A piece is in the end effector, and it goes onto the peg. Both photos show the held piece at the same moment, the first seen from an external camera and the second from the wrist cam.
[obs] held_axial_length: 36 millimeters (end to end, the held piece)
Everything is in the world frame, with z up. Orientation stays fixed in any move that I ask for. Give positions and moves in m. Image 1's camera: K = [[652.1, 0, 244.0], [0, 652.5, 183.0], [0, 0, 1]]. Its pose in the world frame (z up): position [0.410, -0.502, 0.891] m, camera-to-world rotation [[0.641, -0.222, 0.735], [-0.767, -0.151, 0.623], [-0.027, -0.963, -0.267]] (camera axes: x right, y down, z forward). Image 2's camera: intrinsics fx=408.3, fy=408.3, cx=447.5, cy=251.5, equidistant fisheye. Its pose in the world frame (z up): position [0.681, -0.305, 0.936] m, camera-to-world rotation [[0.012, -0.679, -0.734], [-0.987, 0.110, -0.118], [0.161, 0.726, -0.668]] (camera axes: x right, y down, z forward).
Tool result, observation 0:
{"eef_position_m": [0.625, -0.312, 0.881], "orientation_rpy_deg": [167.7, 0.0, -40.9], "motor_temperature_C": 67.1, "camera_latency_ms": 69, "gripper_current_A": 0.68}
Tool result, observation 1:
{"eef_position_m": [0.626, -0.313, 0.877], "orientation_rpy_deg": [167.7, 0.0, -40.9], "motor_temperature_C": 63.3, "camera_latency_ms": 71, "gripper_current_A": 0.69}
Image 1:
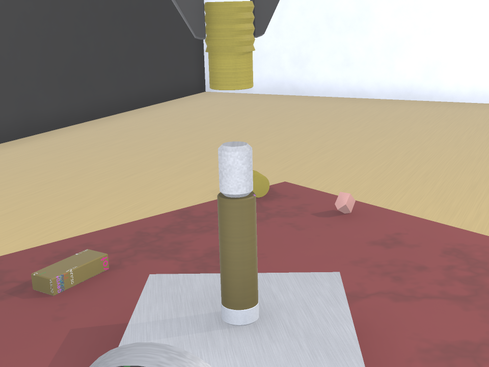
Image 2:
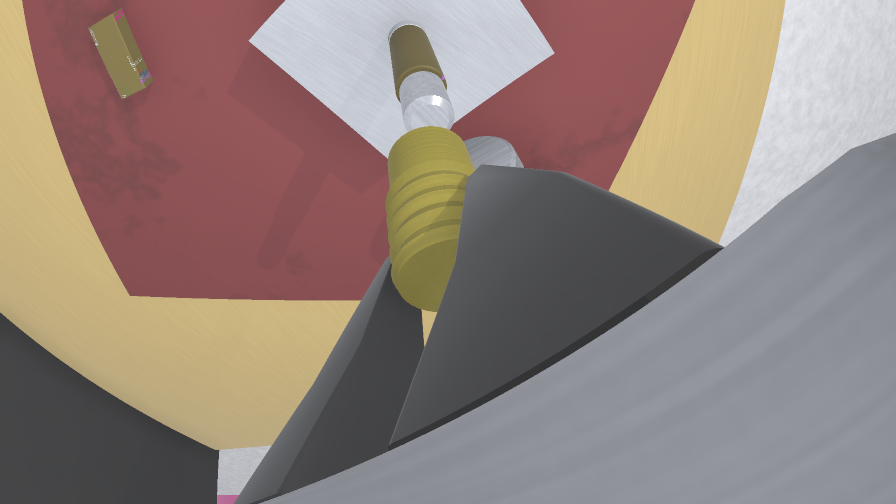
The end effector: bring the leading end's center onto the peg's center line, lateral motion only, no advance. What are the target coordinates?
[0.623, -0.317, 0.877]
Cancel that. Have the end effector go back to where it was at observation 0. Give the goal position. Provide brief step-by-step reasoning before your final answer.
Now at [0.626, -0.313, 0.877]
Move by [-0.001, 0.001, 0.004]
x: 0.626 - 0.001 = 0.625
y: -0.313 + 0.001 = -0.312
z: 0.877 + 0.004 = 0.881
Final answer: [0.625, -0.312, 0.881]
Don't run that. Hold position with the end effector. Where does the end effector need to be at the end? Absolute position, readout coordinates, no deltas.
[0.626, -0.313, 0.877]
